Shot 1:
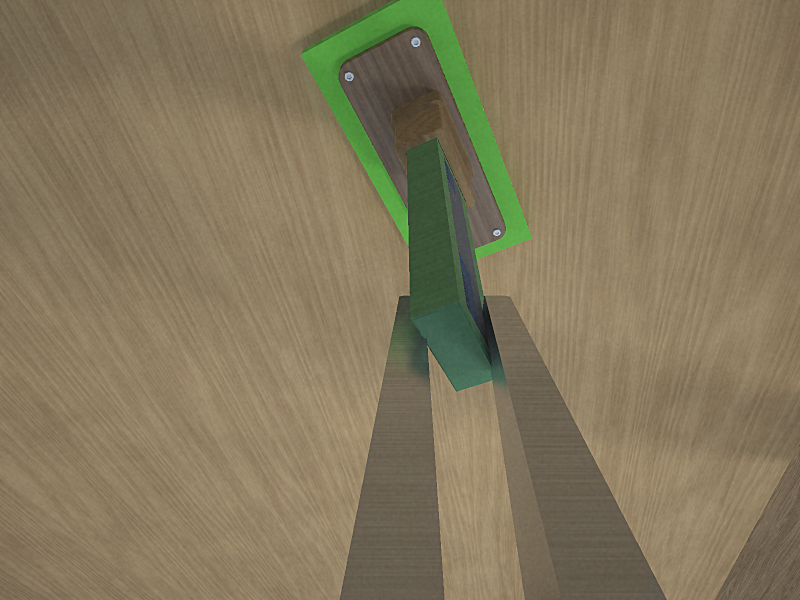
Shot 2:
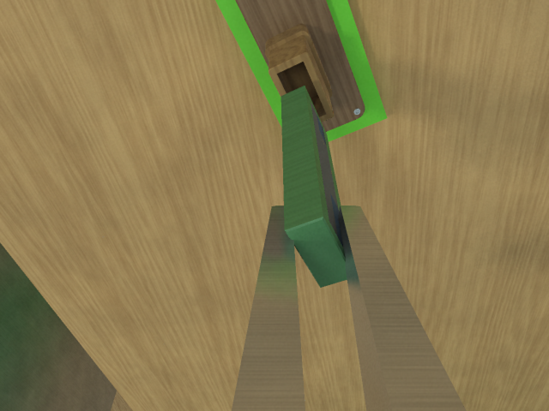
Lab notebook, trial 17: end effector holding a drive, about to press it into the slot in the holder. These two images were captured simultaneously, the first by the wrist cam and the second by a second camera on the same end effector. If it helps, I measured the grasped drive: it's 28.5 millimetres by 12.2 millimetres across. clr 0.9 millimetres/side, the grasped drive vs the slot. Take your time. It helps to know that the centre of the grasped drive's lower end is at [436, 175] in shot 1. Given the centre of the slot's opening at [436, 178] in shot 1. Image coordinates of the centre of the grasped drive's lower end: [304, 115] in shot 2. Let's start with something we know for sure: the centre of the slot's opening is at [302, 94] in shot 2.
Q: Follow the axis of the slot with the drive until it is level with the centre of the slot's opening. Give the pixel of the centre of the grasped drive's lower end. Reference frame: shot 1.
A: [435, 164]

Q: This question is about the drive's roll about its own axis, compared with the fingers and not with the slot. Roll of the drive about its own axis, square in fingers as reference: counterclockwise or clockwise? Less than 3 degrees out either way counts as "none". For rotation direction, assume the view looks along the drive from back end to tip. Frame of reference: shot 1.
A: Counterclockwise

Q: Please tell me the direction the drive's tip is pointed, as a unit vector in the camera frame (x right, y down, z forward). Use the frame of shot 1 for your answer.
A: [0.00, -0.63, 0.78]

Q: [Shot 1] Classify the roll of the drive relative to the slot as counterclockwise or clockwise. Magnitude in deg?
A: 0.0 degrees

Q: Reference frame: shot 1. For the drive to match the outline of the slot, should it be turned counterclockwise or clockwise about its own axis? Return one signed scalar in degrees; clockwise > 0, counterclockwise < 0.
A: 0.0

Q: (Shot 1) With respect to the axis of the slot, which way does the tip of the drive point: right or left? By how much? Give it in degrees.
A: 0.1 degrees left

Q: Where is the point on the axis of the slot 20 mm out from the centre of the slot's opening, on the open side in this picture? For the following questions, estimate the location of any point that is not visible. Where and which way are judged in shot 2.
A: [304, 112]

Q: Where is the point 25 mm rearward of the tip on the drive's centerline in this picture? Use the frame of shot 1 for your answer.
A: [440, 207]

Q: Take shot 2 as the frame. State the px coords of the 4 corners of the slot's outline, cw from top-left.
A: [276, 73], [303, 61], [326, 114], [301, 124]

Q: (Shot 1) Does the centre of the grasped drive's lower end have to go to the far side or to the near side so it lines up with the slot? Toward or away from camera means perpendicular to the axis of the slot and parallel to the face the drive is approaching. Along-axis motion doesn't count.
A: Far side

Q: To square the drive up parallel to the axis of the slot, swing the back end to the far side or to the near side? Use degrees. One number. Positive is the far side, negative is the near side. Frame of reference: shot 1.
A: -0.1

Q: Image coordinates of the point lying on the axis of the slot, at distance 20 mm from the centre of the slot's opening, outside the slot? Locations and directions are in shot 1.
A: [439, 201]

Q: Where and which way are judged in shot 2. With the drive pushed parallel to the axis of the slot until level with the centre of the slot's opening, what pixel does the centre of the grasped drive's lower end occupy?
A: [303, 106]

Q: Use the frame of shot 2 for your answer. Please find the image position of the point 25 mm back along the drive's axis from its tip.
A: [307, 141]

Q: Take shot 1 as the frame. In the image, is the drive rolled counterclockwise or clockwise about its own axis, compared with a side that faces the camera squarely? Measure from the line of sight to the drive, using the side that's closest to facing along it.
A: Counterclockwise

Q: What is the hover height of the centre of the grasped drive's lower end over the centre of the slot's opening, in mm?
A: 11
